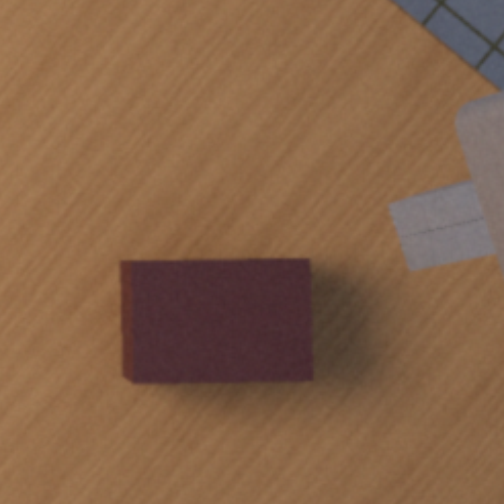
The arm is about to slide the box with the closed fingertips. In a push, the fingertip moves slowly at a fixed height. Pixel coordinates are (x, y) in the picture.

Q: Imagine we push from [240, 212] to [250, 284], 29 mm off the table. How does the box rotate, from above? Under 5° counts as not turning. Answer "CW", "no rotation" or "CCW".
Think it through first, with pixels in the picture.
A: In the picture, it goes mostly down.
The center of mass is at [213, 319].
The push's line passes right of the center of mass.
Pushing down, right of the center of mass, turns it clockwise.
Answer: CW
